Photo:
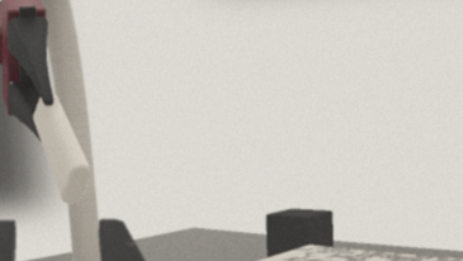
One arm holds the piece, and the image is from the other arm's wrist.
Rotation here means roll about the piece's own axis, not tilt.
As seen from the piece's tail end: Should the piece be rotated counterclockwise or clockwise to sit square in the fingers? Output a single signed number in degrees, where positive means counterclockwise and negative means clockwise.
-18
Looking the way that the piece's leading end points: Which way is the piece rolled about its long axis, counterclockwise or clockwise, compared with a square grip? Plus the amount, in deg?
counterclockwise, 18°
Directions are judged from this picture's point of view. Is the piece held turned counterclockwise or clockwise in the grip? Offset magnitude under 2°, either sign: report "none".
clockwise
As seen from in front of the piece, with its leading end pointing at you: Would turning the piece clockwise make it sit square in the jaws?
no
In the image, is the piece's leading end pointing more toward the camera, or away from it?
toward
